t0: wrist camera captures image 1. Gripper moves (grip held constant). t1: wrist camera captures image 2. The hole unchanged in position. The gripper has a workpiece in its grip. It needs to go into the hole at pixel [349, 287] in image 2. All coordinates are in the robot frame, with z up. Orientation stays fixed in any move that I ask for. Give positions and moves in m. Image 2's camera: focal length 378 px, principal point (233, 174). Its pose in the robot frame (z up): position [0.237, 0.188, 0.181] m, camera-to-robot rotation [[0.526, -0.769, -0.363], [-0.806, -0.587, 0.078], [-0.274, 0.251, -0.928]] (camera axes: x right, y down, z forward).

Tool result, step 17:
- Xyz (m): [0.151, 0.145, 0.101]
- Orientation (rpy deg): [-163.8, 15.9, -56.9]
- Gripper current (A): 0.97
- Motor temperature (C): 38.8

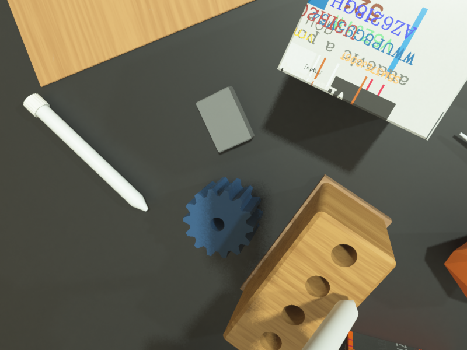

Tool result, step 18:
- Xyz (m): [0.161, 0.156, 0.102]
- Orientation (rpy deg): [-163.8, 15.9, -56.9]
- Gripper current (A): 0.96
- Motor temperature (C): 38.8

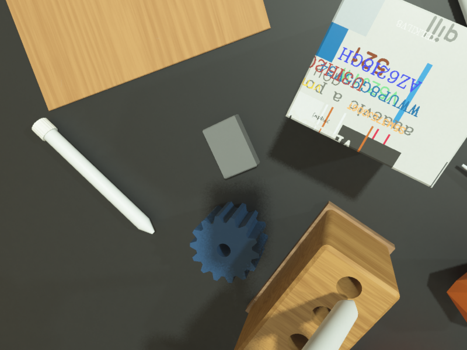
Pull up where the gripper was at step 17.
[0.151, 0.145, 0.101]

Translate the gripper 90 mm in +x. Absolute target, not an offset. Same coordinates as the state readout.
[0.251, 0.156, 0.102]
